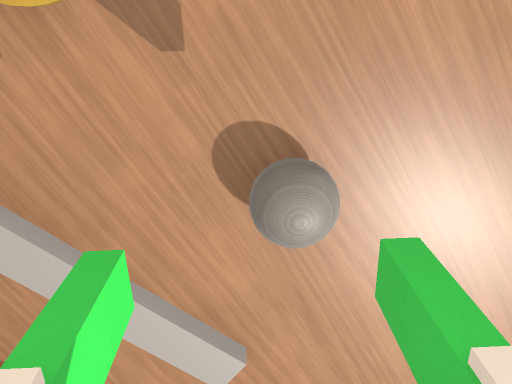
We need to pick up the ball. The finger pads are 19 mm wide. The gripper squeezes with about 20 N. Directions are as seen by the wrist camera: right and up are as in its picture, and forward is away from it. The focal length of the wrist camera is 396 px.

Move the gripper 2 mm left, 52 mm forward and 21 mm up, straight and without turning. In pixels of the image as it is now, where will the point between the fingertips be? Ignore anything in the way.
(250, 194)

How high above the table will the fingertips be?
53 mm

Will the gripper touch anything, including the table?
No.
